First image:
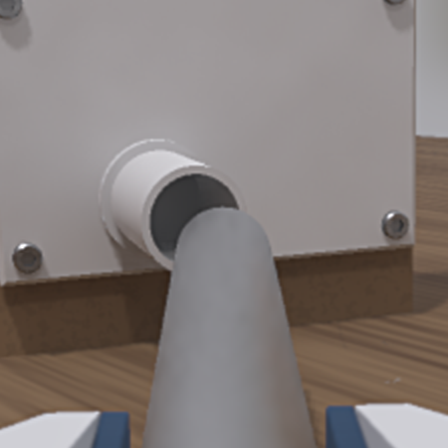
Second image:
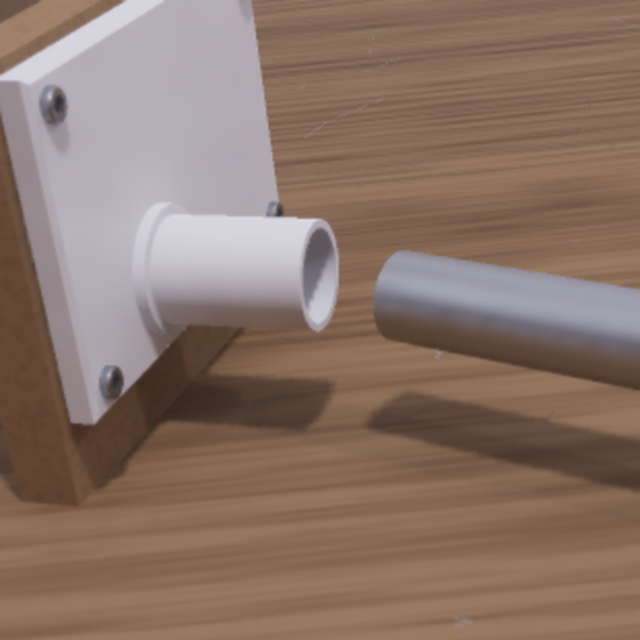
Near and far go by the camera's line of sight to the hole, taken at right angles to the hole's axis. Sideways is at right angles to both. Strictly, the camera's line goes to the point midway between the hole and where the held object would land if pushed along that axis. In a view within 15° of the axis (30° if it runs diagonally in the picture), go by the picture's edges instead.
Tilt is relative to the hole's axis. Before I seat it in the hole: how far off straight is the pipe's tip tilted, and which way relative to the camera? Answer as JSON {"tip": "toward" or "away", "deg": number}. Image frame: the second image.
{"tip": "away", "deg": 14}
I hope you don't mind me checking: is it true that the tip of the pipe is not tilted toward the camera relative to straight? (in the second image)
Yes
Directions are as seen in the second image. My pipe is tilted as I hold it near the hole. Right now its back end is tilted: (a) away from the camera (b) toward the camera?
b
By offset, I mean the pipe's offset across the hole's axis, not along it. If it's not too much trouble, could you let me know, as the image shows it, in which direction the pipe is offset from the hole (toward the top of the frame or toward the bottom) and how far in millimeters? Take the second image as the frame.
Toward the bottom of the frame, 3 mm
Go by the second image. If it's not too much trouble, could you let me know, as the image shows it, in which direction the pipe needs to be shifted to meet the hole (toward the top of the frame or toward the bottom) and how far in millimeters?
Toward the top of the frame, 3 mm
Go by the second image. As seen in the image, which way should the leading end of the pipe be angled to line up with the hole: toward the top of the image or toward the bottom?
bottom
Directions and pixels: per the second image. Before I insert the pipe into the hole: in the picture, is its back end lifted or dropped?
Dropped
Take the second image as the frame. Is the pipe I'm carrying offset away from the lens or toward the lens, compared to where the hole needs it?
It's offset away from the lens.
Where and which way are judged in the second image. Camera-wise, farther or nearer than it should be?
Farther
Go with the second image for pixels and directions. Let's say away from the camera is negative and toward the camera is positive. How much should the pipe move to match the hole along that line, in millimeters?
+2 mm
